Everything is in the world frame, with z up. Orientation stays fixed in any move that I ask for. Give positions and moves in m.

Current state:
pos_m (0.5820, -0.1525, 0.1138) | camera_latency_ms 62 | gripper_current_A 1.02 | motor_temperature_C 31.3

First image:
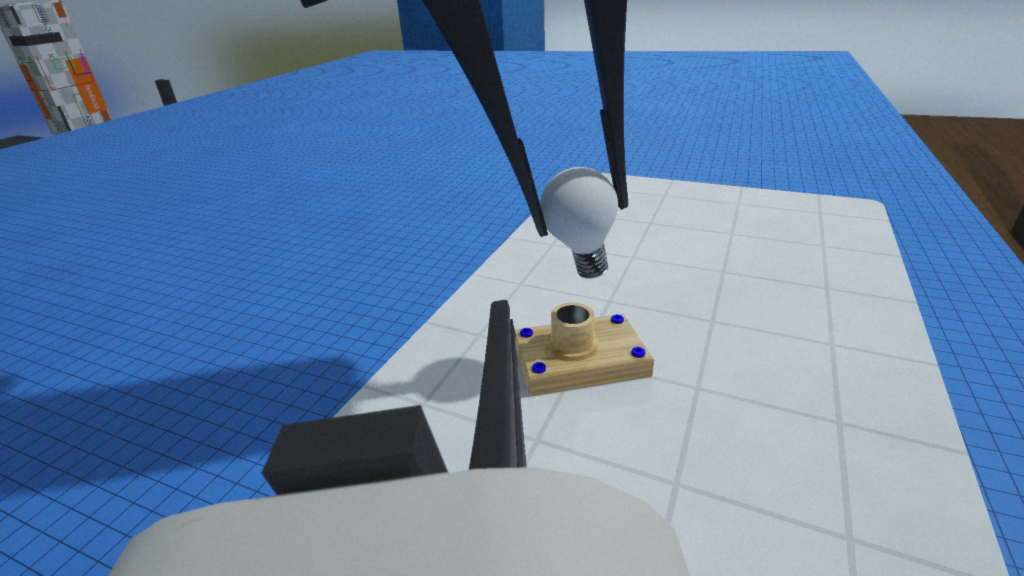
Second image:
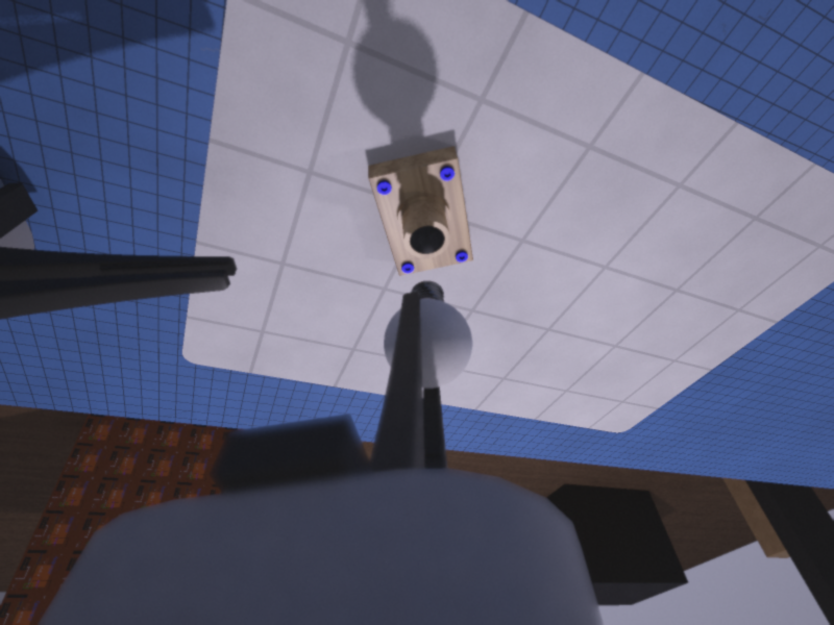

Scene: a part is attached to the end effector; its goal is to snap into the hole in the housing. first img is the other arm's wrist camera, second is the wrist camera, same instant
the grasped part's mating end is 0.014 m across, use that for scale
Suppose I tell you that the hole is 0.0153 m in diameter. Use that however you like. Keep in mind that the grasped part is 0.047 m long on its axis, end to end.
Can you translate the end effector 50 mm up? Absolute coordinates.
(0.5820, -0.1525, 0.1638)
